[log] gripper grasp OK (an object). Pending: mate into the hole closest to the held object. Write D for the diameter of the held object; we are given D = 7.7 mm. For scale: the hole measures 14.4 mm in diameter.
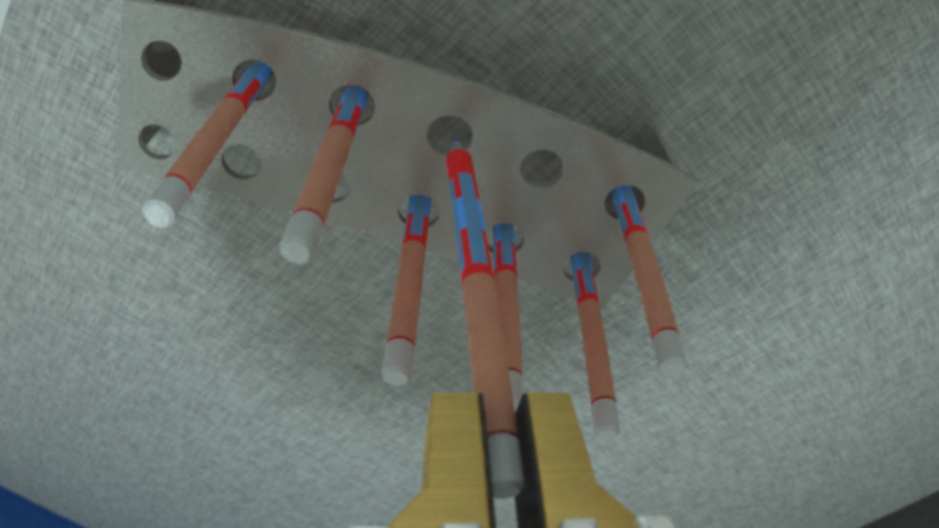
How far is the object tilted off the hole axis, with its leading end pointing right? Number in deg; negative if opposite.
-6.9
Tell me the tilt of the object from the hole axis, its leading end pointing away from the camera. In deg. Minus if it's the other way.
-5.0
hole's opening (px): (449, 136)
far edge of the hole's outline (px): (448, 155)
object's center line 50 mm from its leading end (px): (473, 249)
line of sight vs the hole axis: 27.6 deg
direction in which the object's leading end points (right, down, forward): [0.00, -0.82, 0.57]
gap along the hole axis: 2 mm
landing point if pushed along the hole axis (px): (455, 136)
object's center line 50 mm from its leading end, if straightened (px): (450, 235)
